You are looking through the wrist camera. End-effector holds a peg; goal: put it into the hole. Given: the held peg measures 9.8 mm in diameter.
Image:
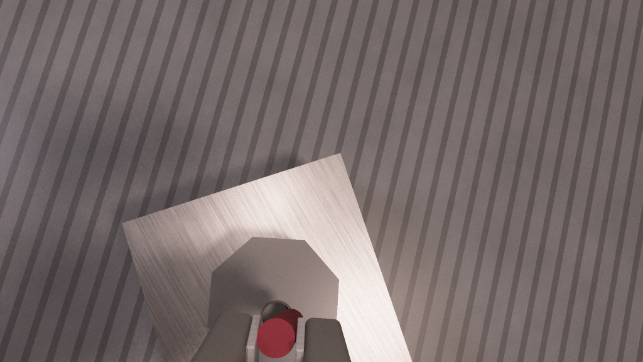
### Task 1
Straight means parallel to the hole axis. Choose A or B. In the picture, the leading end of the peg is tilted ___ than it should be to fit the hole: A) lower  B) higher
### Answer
A
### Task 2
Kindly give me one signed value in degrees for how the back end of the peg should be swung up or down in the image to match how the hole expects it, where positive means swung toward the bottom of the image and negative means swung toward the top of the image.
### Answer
+3°
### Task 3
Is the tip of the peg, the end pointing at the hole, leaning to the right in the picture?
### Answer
Yes
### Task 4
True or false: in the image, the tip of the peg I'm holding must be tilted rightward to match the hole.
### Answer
False
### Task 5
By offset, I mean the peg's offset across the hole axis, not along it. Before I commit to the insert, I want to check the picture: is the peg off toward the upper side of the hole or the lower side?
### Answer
It's off toward the upper side in the picture.
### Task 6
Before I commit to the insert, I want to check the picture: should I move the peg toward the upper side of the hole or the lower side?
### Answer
Move it toward the lower side in the picture.
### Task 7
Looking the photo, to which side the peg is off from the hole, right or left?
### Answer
Right
